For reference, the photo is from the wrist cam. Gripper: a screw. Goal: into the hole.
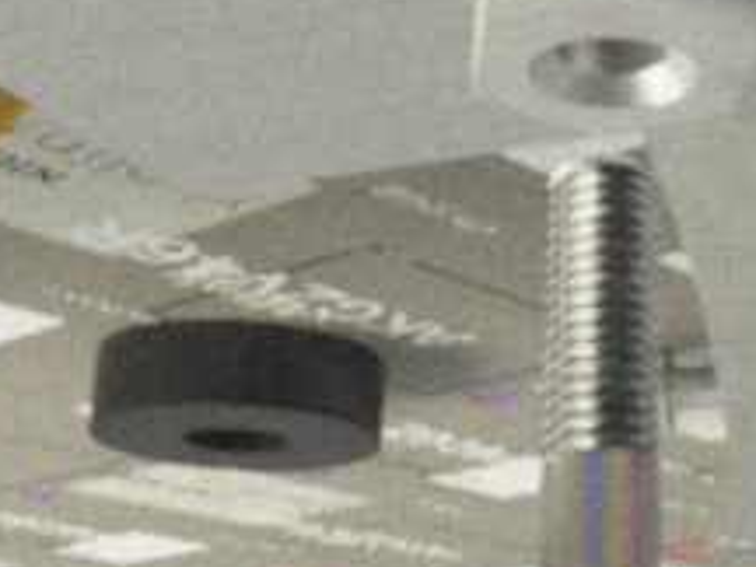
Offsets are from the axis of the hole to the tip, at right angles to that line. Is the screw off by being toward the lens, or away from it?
Away from the lens, 1.5 mm.
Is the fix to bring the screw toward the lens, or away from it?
Toward the lens, 1.5 mm.
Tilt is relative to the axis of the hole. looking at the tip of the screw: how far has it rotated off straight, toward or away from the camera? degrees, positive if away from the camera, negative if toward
+10°
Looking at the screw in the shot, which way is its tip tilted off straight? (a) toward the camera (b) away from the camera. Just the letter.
b
